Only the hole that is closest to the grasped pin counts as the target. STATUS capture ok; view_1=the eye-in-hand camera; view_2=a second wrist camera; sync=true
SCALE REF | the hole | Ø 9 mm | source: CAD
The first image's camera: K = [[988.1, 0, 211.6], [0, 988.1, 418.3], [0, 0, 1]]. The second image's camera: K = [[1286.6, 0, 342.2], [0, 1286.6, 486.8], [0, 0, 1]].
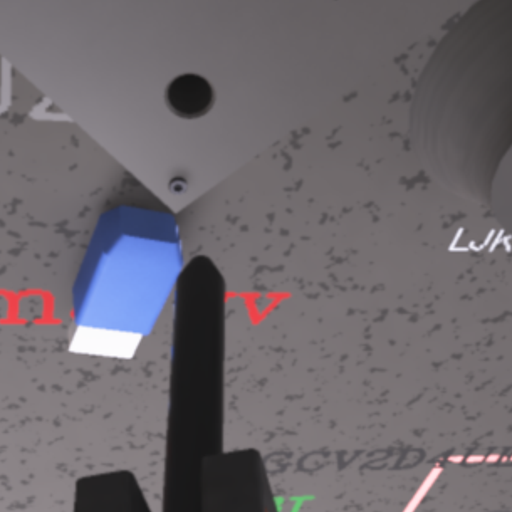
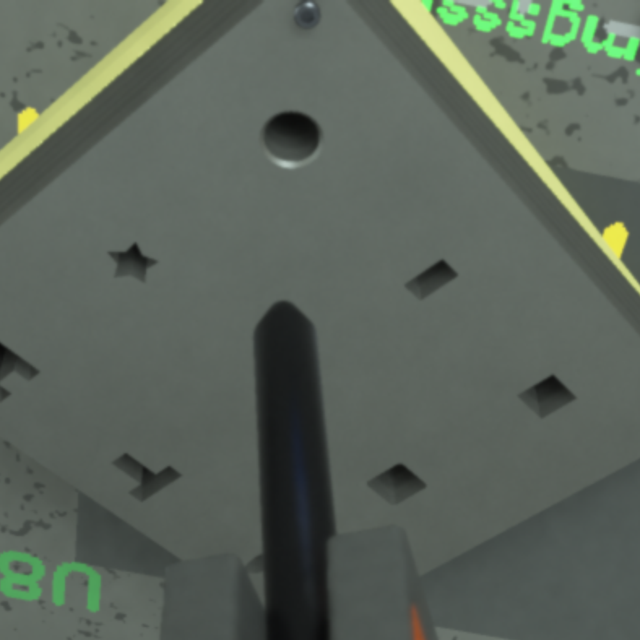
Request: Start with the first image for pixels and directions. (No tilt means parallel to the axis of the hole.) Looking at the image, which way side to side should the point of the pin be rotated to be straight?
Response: Left
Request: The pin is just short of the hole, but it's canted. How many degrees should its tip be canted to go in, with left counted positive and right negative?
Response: +3.1°
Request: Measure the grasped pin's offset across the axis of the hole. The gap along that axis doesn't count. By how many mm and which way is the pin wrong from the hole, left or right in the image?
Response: 0.8 mm right
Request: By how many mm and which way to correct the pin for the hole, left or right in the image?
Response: 0.8 mm left
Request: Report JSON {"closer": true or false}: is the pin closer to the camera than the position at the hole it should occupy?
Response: {"closer": false}
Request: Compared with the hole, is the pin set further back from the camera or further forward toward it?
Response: Further back
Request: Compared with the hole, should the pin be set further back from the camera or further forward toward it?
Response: Further forward
